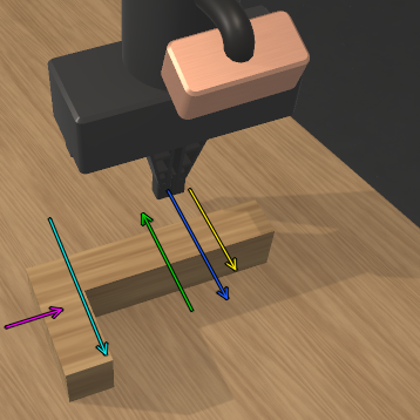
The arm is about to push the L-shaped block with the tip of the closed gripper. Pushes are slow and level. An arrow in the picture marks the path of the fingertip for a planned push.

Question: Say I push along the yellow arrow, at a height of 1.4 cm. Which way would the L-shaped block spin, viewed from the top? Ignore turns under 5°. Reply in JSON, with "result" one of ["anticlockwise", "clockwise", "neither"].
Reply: {"result": "clockwise"}

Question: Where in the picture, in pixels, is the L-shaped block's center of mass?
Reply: (134, 284)

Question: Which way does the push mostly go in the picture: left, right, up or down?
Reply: down
